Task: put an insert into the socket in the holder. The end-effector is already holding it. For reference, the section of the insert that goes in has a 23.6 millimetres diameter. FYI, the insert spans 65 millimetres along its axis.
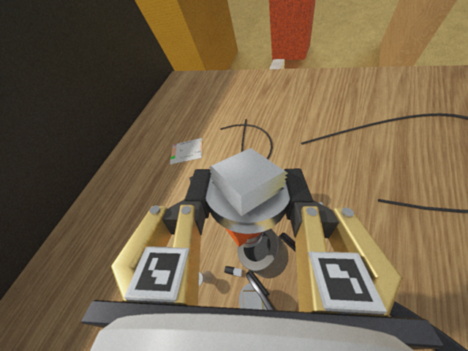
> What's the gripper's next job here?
Swing the insert's back end 22° toward the bottom of the picture and 19° away from the viewer, pivoting on its leading end. Move the insert 2.8 mm toward the bottom of the picture and 2.6 mm toward the viewer. Then push it straight in.
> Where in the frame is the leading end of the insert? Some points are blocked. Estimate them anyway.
(247, 232)
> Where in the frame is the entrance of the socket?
(256, 245)
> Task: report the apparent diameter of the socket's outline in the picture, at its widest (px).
31 px
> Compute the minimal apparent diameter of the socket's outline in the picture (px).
26 px
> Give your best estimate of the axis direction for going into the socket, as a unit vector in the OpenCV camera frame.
[0.52, 0.61, 0.60]
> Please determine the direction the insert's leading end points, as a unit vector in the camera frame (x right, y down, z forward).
[0.05, 0.74, 0.67]
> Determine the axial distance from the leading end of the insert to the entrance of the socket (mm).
16.0 mm
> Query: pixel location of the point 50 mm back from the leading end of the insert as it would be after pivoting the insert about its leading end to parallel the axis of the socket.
(206, 198)
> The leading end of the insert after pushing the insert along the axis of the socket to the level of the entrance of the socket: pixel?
(256, 240)
